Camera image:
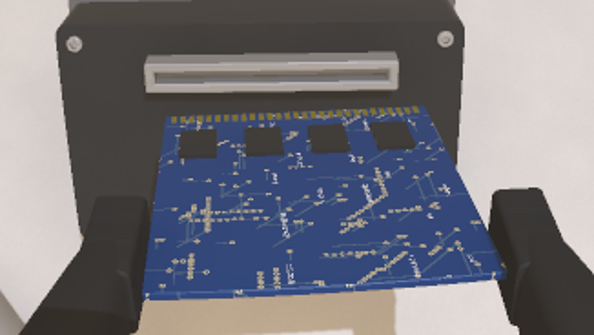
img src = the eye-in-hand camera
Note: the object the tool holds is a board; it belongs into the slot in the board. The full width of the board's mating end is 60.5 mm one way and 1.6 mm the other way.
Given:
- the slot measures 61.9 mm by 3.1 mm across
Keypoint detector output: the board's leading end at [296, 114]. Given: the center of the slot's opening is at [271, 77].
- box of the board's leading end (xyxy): [170, 105, 419, 122]
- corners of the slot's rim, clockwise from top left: [153, 73], [389, 70], [388, 81], [154, 84]
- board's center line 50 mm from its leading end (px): [317, 227]
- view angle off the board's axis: 25°
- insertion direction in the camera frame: [-0.01, -0.32, 0.95]
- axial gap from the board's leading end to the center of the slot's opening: 27.6 mm
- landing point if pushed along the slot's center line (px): [295, 71]
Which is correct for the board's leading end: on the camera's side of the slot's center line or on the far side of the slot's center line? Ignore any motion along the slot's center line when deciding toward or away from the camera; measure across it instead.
camera's side
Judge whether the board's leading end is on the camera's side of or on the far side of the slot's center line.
camera's side
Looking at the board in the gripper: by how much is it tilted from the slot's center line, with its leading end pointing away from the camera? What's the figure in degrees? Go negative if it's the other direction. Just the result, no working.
0
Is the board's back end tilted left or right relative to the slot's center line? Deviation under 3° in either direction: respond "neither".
right
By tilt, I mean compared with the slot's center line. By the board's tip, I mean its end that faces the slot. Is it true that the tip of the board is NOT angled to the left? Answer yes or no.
no
